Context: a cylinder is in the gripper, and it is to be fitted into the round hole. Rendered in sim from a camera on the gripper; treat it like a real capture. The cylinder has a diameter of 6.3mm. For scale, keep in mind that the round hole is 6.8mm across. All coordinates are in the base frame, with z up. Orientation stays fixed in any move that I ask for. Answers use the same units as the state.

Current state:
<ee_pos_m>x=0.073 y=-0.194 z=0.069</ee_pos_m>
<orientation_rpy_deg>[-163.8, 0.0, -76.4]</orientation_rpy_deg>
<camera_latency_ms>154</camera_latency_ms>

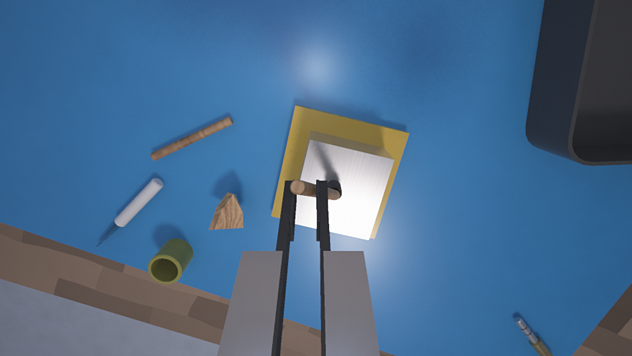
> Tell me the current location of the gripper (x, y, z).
x=0.073 y=-0.194 z=0.069
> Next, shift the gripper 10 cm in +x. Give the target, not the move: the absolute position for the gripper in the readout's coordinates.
x=0.173 y=-0.194 z=0.069
